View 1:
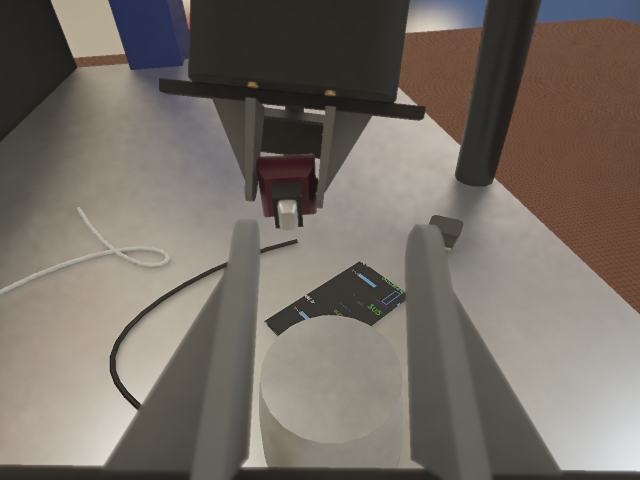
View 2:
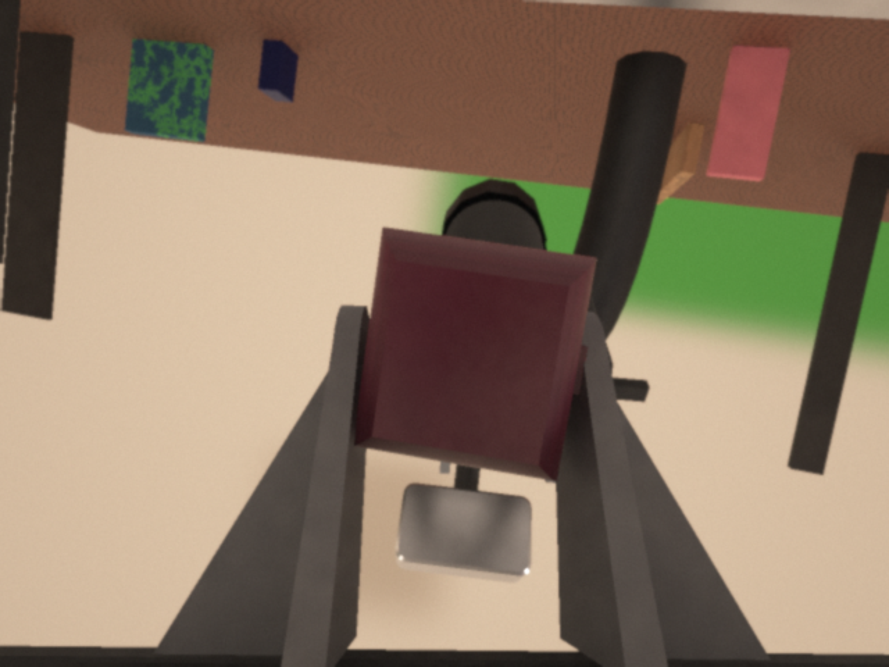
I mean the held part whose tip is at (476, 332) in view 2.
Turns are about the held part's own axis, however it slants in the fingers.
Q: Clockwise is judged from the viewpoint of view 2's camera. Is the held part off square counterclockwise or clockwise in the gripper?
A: Clockwise

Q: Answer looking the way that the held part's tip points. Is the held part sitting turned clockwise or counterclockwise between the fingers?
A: Clockwise

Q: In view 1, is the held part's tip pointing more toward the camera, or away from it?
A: Toward

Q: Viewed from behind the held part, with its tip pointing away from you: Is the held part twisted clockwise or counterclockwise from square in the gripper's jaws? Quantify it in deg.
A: 7 degrees clockwise

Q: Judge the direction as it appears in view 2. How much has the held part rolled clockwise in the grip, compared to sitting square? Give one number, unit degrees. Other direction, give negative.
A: 7
